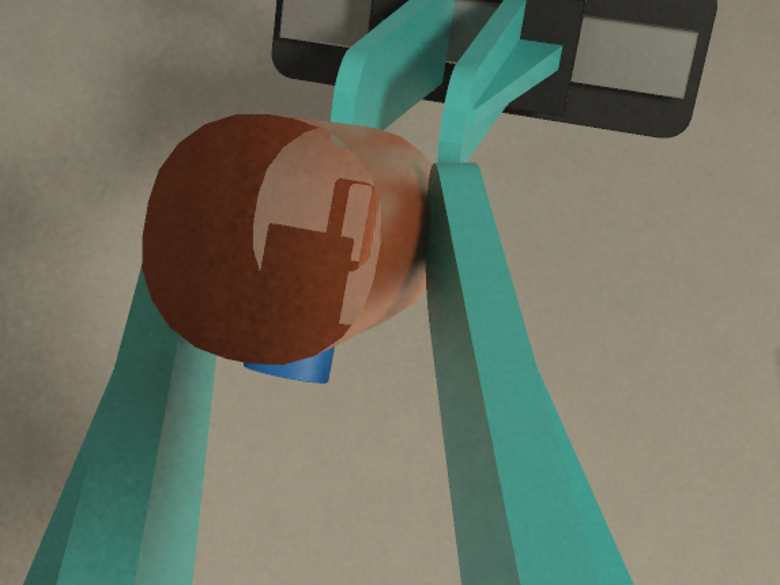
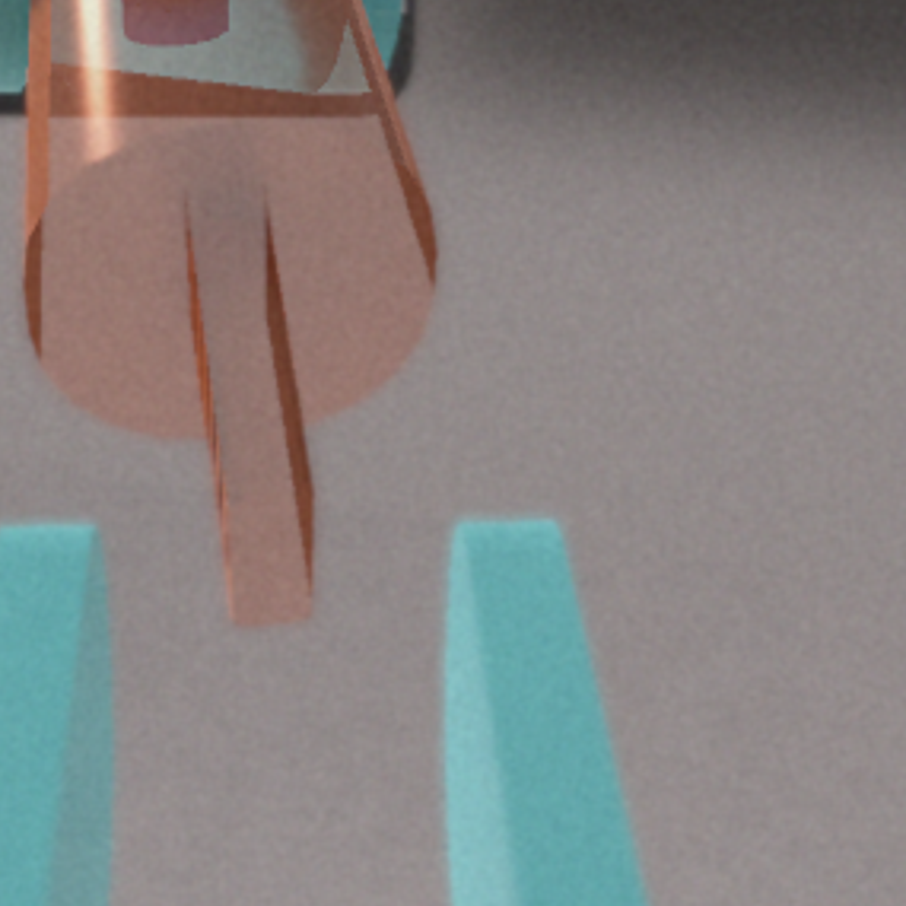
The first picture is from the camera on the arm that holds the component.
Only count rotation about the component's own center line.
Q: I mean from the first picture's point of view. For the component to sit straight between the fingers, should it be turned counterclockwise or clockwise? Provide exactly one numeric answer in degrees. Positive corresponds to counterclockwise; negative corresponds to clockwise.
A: 11
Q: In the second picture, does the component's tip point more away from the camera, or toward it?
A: toward
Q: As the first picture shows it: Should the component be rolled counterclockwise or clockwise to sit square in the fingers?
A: counterclockwise
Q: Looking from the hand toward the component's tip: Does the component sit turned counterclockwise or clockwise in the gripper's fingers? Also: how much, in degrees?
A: clockwise, 11 degrees
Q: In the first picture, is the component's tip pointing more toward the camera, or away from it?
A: away
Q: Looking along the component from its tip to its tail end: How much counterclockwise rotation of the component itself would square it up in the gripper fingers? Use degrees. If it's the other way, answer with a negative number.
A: -11
